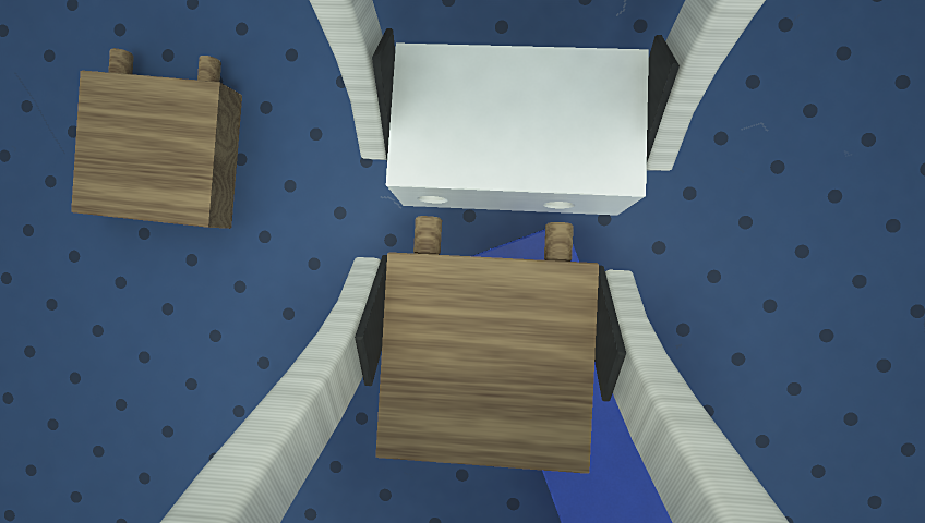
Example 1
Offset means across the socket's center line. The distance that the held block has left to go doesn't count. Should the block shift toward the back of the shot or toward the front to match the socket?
Toward the back
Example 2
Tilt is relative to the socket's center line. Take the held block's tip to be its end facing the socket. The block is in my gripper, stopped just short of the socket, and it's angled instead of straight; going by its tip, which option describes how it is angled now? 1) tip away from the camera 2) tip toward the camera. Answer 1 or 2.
2
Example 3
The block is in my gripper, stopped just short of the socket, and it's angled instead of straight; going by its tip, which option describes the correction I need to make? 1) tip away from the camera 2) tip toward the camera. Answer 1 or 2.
1
